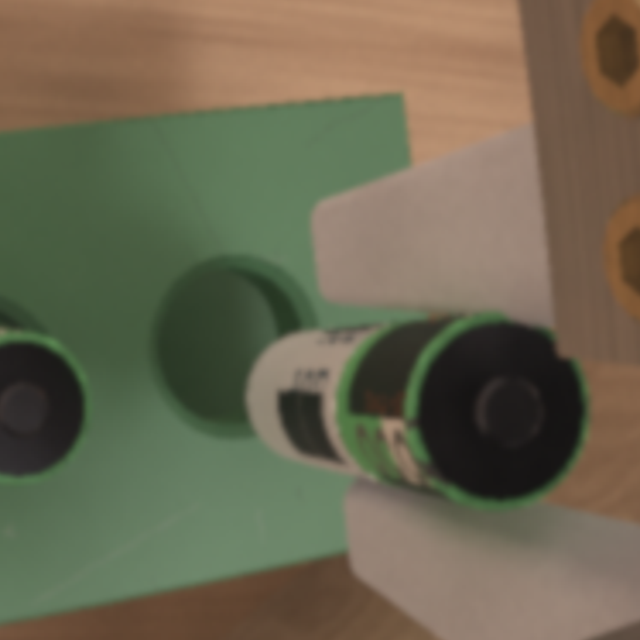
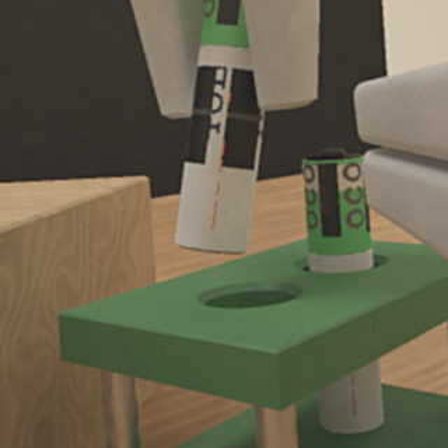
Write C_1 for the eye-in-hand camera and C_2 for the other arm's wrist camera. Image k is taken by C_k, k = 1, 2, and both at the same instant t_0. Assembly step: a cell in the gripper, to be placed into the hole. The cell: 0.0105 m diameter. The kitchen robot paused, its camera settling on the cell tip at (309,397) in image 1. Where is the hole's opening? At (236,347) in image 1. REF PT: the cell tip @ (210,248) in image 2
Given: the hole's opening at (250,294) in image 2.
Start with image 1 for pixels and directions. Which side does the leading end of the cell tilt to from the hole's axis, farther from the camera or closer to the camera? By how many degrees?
12° farther
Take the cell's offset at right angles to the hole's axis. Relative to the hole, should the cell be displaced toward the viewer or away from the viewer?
Toward the viewer
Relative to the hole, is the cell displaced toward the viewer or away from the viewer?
Away from the viewer
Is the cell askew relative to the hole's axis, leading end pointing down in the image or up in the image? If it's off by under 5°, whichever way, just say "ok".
ok
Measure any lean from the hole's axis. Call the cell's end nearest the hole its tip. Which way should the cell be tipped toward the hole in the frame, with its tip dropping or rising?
rising
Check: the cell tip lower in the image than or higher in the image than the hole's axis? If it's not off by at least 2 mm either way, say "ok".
Lower
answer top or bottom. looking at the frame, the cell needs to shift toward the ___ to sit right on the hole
top
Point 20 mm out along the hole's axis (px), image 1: (339,361)
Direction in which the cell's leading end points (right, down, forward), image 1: [-0.16, 0.04, 0.99]
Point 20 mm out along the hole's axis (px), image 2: (240,155)
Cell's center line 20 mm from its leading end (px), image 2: (228,110)
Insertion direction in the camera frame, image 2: [0.07, 1.00, 0.01]
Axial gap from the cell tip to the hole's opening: 7 mm
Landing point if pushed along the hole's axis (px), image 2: (214,296)
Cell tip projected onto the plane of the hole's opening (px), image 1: (275,390)
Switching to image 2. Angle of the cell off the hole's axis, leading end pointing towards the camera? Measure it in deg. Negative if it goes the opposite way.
4
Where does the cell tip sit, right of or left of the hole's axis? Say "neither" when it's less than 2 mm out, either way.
Left
